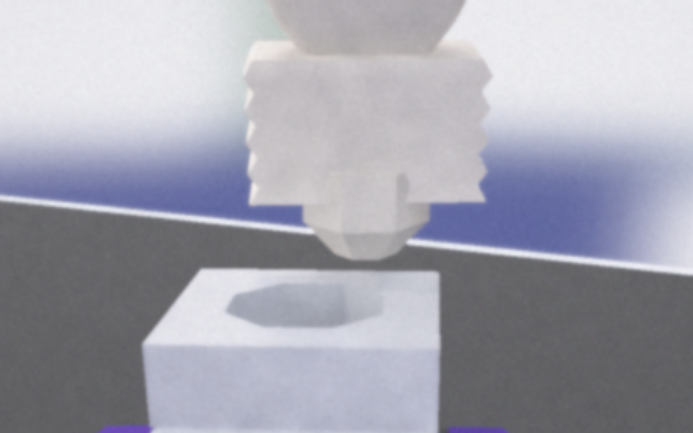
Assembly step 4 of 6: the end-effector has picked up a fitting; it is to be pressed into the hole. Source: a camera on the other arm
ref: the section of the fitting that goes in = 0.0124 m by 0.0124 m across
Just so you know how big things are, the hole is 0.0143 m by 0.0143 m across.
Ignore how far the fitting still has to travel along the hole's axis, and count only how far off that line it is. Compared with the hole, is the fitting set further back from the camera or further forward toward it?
Further back
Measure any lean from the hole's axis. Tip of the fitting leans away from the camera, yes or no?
Yes
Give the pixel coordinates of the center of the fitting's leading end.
(365, 249)
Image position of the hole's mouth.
(306, 304)
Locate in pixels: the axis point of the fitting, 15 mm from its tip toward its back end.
(365, 99)
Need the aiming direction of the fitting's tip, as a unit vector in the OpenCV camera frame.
[0.00, 0.87, 0.50]
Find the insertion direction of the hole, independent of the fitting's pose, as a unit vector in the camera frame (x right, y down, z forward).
[0.00, 0.92, 0.40]
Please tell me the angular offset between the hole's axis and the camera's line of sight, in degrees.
74°
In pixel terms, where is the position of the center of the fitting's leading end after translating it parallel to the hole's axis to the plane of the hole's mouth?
(365, 268)
